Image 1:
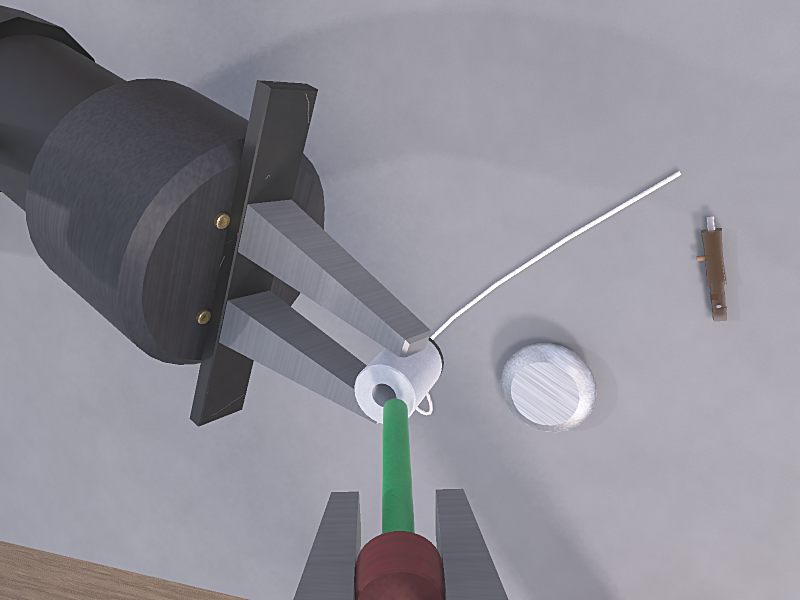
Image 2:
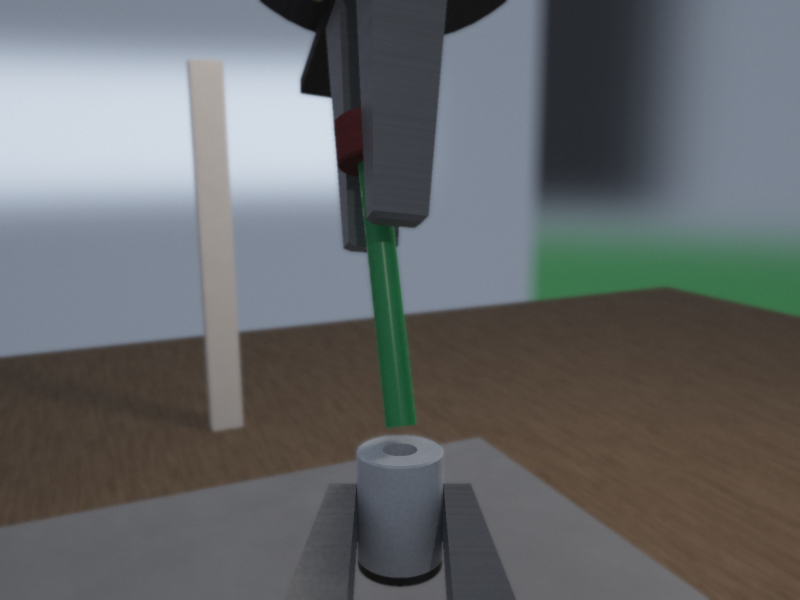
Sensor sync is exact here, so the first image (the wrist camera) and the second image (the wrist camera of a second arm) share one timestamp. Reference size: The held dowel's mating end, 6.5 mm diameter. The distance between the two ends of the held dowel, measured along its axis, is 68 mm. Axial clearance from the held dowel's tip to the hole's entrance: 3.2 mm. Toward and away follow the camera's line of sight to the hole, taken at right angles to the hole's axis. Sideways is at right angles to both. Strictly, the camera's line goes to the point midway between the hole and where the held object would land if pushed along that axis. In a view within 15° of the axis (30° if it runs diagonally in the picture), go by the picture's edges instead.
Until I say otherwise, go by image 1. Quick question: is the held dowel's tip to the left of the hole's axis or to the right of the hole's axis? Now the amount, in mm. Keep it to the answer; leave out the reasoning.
5 mm right
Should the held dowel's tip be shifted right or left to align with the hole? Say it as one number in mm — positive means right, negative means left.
-5
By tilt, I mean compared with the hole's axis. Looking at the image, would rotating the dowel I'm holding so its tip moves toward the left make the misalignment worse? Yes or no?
Yes
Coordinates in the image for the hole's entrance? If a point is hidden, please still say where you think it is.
(384,395)
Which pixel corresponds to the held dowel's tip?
(395,409)
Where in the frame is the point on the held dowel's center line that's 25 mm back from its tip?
(396,463)
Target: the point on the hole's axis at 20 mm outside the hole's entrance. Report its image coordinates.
(352,432)
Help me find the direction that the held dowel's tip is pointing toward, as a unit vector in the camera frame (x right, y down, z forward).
[-0.02, -0.35, 0.94]
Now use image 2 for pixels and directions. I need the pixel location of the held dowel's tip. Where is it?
(401,426)
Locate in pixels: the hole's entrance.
(399,449)
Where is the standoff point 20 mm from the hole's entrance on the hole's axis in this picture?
(399,352)
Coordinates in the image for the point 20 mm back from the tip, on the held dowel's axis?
(390,331)
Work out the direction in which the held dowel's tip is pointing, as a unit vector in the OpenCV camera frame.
[0.11, 0.97, -0.20]
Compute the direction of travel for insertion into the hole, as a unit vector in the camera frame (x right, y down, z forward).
[0.00, 0.99, 0.17]
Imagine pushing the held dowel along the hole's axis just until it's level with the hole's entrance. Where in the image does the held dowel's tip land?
(401,441)
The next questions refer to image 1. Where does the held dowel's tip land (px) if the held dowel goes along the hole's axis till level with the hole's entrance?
(399,404)
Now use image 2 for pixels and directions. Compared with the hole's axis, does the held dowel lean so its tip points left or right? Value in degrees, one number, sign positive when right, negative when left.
6
